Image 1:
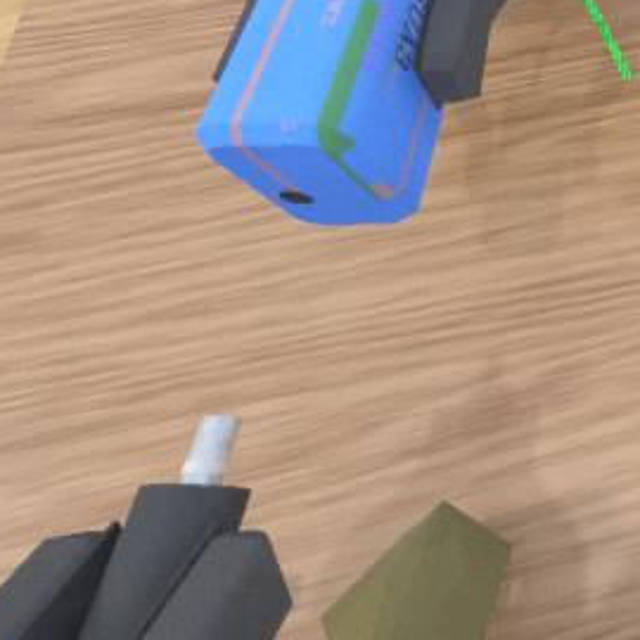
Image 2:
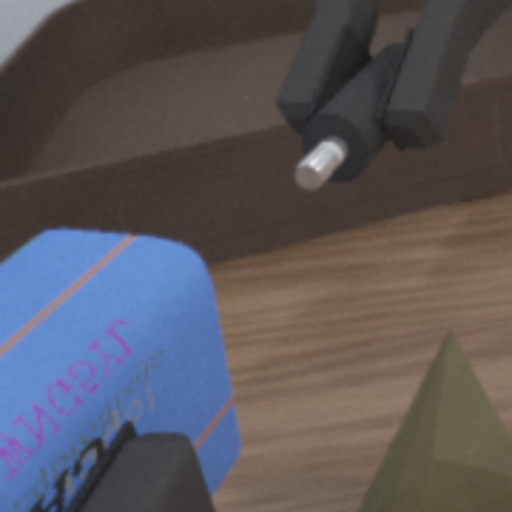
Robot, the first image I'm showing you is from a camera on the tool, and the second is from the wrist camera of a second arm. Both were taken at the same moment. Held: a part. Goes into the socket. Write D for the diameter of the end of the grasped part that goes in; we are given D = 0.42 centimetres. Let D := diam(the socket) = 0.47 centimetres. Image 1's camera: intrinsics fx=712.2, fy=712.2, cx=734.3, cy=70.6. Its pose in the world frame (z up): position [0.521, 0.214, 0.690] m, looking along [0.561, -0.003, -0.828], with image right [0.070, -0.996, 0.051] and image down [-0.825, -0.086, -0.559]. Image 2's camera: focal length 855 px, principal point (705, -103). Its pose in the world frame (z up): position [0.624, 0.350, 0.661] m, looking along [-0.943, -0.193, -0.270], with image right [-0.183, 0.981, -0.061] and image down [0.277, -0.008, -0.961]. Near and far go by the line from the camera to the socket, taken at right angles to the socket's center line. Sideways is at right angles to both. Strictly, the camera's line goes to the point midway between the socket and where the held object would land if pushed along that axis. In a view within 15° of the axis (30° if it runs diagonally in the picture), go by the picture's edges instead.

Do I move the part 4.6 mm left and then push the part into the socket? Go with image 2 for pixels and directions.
Not yet. That move goes the wrong way. Move the part 4.6 mm right. Then guide it straight in.
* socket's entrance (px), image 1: (296, 197)
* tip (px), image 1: (222, 418)
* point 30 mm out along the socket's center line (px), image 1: (214, 422)
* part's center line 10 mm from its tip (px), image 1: (187, 516)
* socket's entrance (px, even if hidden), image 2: (187, 367)
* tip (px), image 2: (308, 177)
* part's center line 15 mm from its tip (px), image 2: (359, 121)
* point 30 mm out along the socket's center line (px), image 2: (332, 199)
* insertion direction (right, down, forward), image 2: [-0.11, 0.27, -0.96]
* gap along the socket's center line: 30.0 mm
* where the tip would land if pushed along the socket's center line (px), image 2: (156, 339)
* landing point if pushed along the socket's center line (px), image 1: (305, 187)

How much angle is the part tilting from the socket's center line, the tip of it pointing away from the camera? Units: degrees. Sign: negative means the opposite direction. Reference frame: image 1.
1
